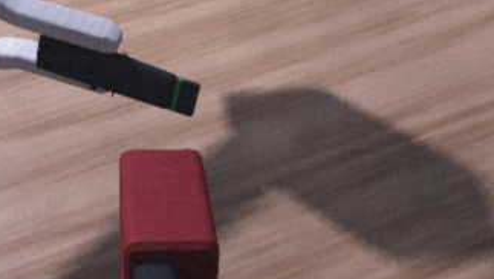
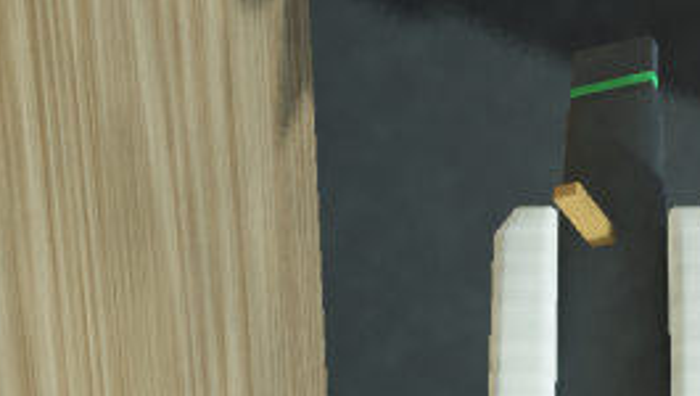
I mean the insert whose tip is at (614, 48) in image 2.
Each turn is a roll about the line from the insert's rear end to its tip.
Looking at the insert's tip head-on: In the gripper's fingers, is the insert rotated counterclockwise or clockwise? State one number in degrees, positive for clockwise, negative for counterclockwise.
22
